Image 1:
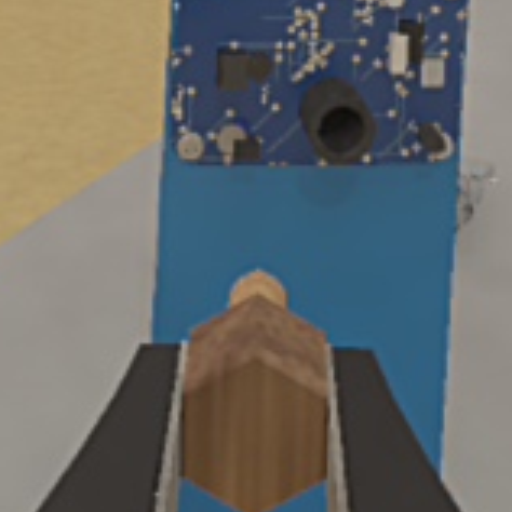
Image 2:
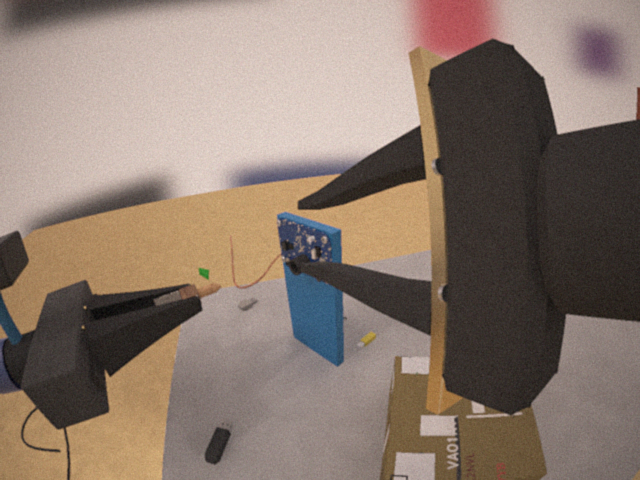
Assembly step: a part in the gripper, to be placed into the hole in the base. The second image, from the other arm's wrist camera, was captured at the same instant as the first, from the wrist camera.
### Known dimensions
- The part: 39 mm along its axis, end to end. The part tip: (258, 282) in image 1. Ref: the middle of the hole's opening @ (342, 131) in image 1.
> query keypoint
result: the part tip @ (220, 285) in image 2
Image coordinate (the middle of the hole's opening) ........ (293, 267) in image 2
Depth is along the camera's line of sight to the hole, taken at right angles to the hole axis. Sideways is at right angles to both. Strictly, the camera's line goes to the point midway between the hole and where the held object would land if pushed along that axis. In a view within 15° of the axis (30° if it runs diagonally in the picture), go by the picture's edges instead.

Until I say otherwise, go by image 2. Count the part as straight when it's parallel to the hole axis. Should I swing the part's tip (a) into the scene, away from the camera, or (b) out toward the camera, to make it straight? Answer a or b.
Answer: a
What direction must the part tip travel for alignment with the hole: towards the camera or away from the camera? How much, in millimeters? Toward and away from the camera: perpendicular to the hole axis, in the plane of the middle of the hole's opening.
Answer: Towards, 24 mm
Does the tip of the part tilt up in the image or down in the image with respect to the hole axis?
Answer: Down
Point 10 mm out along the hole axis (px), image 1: (351, 147)
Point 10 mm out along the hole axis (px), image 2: (286, 272)
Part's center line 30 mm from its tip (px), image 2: (191, 296)
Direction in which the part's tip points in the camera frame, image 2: [0.79, -0.29, 0.53]
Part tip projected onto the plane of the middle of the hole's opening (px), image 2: (275, 258)
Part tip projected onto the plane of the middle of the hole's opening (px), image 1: (224, 131)
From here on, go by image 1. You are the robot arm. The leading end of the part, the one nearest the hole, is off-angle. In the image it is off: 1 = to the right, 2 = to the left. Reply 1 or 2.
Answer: 1
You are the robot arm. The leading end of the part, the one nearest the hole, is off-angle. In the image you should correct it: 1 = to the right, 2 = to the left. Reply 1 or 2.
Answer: 2
